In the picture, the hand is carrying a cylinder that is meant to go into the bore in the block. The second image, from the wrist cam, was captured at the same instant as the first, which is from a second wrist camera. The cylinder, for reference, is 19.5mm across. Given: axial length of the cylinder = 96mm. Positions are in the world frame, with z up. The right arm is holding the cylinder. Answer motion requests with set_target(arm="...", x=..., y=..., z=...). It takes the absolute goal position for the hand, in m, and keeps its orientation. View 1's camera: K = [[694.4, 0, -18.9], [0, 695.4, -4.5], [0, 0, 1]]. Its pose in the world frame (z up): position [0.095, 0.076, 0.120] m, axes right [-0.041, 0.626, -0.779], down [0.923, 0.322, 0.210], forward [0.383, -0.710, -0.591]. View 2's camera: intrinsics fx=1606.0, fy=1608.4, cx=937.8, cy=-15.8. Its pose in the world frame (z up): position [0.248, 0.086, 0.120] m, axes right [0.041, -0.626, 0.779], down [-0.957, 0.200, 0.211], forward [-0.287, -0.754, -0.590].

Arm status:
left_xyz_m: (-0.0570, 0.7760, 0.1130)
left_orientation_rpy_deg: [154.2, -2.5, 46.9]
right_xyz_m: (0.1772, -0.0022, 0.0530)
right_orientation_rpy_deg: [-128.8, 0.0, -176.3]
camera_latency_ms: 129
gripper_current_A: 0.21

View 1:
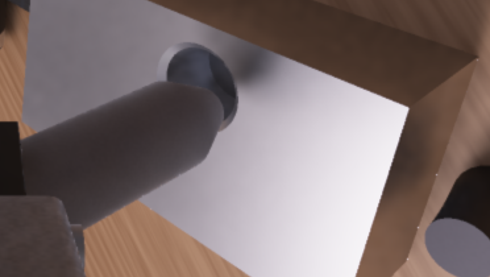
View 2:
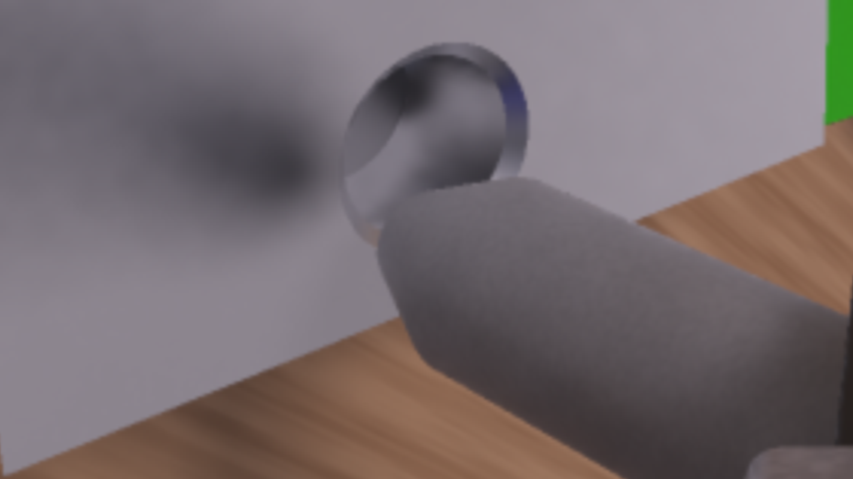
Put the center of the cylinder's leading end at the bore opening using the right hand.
set_target(arm="right", x=0.1804, y=-0.0121, z=0.0418)
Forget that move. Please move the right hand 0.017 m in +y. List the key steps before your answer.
Now at (0.1772, -0.0022, 0.0530)
Move by (0.0000, 0.0170, 0.0000)
x: 0.1772 + 0.0000 = 0.1772
y: -0.0022 + 0.0170 = 0.0148
z: 0.0530 + 0.0000 = 0.0530
Answer: set_target(arm="right", x=0.1772, y=0.0148, z=0.0530)
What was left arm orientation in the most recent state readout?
[154.2, -2.5, 46.9]
